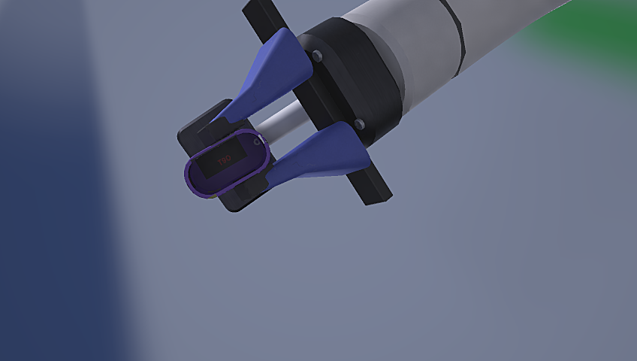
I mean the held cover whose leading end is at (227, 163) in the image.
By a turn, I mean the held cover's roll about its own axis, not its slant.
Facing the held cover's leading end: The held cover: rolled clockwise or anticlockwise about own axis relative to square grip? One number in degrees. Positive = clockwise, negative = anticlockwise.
3

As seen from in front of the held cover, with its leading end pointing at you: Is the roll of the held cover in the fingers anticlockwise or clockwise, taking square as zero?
clockwise

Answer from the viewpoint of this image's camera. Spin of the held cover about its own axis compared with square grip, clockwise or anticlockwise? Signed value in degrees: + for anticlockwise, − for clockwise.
-3

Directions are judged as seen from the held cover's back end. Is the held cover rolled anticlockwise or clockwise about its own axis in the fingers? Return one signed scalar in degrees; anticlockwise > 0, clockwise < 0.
3
